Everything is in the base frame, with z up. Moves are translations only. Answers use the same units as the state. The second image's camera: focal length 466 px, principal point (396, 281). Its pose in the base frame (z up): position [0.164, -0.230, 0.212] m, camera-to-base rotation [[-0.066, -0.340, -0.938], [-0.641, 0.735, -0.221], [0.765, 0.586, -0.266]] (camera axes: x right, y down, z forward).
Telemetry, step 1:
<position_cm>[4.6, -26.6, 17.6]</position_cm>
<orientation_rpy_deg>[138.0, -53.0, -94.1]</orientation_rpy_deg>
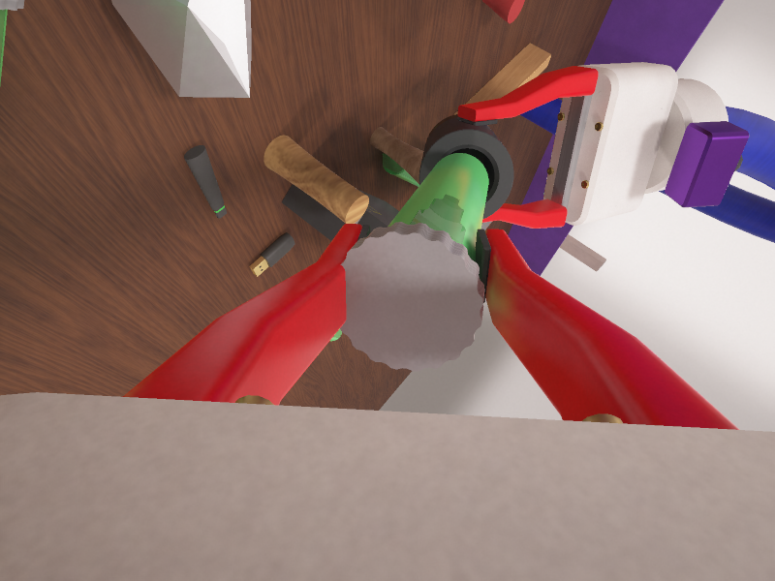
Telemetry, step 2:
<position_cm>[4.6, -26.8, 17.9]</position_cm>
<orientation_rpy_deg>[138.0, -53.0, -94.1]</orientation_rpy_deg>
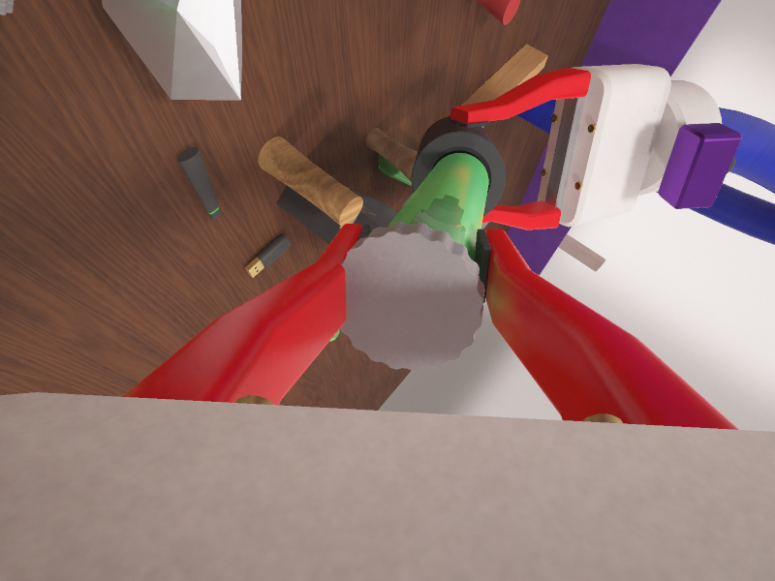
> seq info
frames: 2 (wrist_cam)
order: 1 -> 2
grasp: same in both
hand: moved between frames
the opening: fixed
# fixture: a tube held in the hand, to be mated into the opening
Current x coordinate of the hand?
4.6
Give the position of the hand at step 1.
[4.6, -26.6, 17.6]
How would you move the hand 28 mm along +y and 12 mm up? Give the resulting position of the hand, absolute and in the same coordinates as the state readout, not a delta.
[4.6, -24.0, 19.1]
